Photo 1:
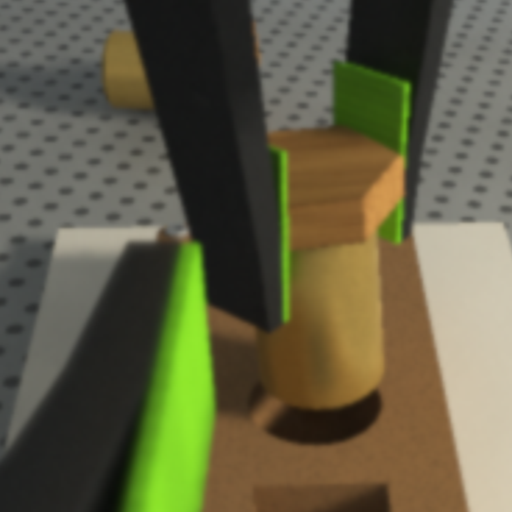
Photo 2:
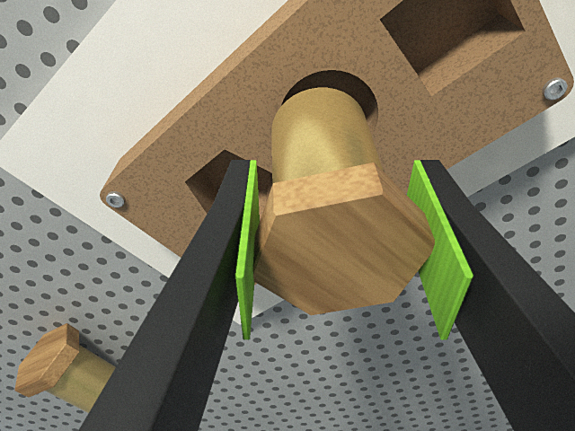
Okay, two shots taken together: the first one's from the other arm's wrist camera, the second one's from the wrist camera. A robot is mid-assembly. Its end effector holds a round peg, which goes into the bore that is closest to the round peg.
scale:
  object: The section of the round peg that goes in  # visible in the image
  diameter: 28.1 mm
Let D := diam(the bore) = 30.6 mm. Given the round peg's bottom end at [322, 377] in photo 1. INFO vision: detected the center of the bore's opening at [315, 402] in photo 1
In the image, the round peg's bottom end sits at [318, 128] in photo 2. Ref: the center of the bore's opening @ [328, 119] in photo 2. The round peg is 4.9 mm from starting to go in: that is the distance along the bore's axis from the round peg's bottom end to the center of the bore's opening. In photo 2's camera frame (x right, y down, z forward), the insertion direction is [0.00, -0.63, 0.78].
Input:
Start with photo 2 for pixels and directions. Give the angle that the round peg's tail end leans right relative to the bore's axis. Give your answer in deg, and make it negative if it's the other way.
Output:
1
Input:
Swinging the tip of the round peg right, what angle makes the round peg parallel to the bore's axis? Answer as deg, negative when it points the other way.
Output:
1
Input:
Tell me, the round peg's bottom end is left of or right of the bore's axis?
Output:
Left
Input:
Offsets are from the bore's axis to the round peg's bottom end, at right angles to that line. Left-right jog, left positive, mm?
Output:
-3.5 mm
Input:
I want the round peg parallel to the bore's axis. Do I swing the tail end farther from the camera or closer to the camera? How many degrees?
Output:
Closer, 4 degrees
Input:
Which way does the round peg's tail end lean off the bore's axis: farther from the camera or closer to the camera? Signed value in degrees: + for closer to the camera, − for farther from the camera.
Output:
-4
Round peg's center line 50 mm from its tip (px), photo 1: [304, 178]
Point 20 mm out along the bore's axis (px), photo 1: [315, 330]
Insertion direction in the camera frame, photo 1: [-0.02, 0.78, 0.62]
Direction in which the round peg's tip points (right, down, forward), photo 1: [0.06, 0.79, 0.61]
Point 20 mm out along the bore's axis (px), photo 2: [334, 152]
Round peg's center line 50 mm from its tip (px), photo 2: [339, 252]
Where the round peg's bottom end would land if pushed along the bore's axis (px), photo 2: [317, 120]
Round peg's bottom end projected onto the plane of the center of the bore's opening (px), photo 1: [322, 394]
